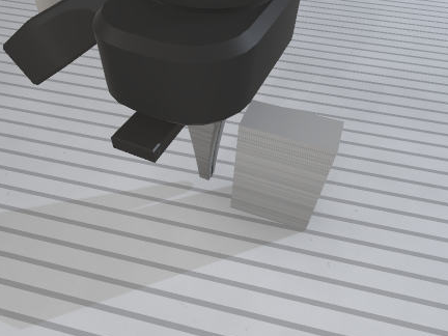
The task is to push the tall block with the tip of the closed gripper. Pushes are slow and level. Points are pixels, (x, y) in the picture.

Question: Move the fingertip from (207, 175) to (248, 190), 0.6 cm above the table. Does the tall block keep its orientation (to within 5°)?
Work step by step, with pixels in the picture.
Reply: In the picture, it goes mostly right.
The center of mass is at (280, 169). Projected to the push's height, it's at (272, 199).
The push's line passes through the center of mass.
Pushing right, through the center of mass, slides it with almost no turn.
Answer: Yes
